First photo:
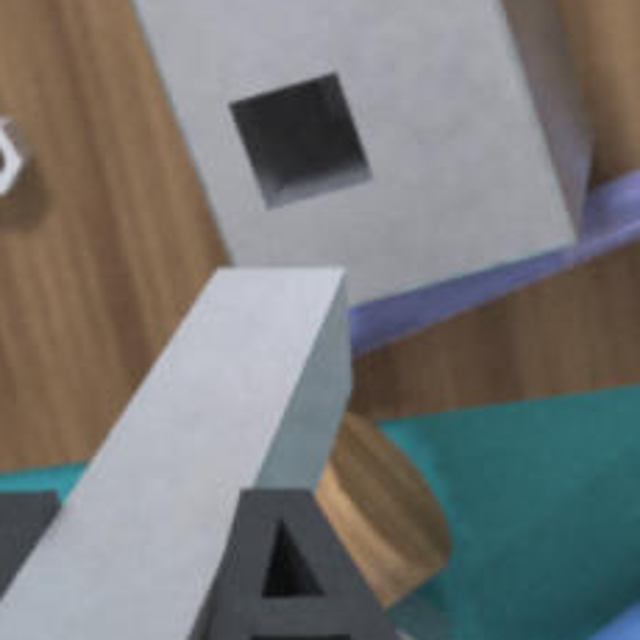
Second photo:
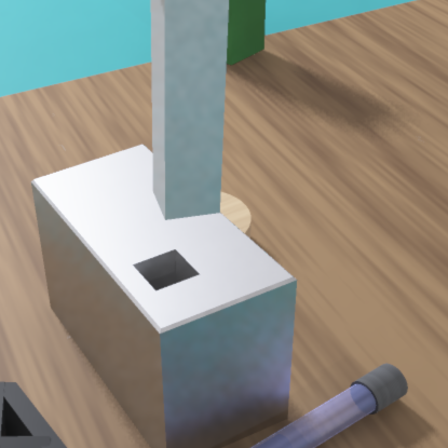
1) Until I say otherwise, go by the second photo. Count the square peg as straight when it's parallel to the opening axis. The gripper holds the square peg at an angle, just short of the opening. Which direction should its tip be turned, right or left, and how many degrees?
Right, 2 degrees

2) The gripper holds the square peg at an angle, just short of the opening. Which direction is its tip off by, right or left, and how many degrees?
Left, 2 degrees

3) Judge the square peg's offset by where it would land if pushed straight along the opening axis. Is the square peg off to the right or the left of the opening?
It's off to the right.

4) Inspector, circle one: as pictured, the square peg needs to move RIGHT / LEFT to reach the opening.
Left

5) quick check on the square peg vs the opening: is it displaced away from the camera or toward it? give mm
toward the camera, 11.0 mm

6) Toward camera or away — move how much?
11.0 mm away from the camera.

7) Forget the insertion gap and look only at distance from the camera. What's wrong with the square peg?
Too close to the camera.

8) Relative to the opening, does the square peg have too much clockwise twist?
Yes.

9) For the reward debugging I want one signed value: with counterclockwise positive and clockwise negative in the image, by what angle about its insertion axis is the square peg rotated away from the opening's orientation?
-16°

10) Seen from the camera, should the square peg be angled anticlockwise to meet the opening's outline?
Yes
